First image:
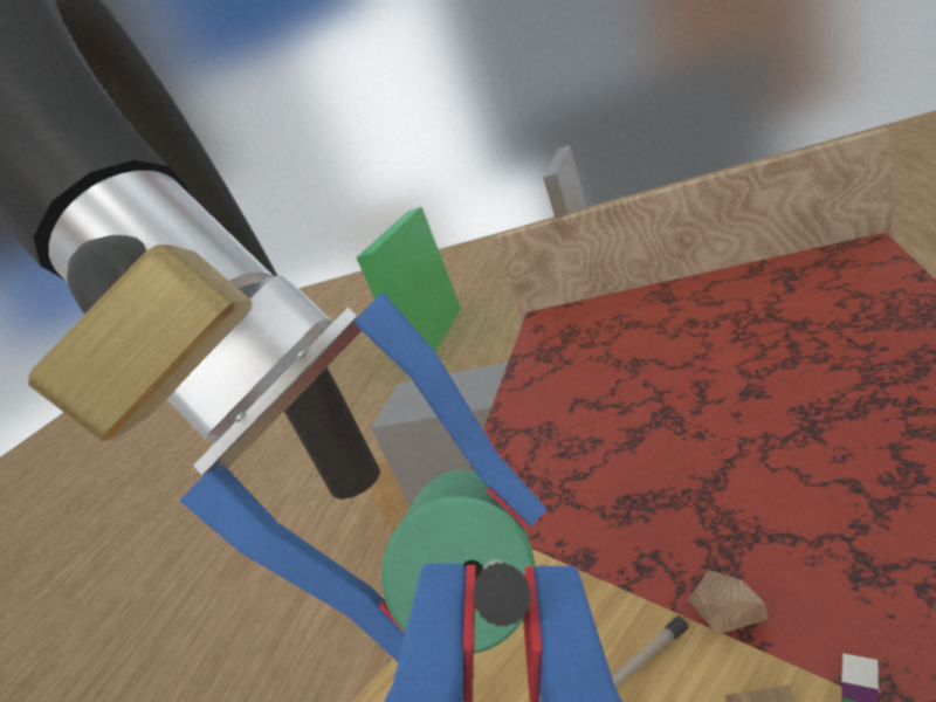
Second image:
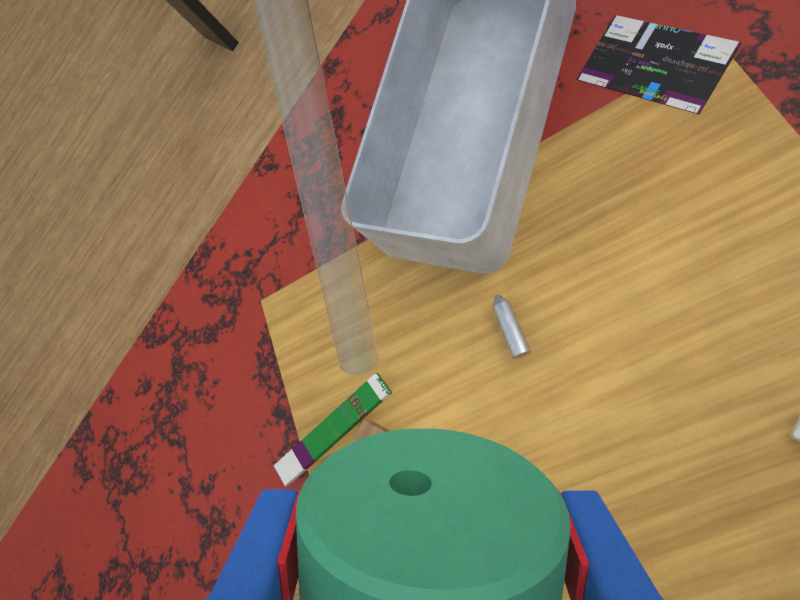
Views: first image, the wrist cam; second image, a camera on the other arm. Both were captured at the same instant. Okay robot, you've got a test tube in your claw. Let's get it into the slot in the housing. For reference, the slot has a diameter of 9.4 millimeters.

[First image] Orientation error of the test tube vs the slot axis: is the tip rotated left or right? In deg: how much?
0 deg
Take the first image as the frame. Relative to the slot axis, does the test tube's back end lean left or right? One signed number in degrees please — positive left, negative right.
0
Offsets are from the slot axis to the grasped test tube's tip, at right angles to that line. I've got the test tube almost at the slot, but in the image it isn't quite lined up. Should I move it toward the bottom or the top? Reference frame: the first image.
bottom
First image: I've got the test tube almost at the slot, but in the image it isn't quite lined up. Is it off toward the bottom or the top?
top
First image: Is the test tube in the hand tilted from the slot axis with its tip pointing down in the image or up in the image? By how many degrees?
down, 14 deg
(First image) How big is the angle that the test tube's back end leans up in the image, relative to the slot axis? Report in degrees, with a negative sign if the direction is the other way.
14
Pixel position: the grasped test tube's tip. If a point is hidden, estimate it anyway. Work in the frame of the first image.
(495, 573)
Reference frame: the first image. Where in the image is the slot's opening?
(472, 572)
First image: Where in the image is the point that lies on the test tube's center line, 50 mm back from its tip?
(497, 581)
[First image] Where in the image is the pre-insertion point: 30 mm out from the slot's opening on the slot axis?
(470, 600)
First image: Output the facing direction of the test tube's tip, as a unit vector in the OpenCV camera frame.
[0.03, 0.31, 0.95]
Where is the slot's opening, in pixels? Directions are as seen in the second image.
(410, 482)
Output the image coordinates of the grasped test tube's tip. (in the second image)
(360, 364)
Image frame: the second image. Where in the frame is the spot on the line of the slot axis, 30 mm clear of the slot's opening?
(413, 355)
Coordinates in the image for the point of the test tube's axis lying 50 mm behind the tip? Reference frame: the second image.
(305, 114)
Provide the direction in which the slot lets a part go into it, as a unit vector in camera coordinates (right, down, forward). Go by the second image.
[-0.02, 0.96, 0.26]
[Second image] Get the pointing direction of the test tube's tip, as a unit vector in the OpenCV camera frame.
[0.15, 0.90, 0.42]
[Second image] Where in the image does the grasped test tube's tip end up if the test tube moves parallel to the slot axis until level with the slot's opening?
(360, 480)
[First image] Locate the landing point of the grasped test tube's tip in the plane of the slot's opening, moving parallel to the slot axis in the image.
(493, 551)
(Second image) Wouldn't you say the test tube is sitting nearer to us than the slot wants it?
No
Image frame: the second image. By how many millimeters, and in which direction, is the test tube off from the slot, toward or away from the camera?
1 mm away from the camera
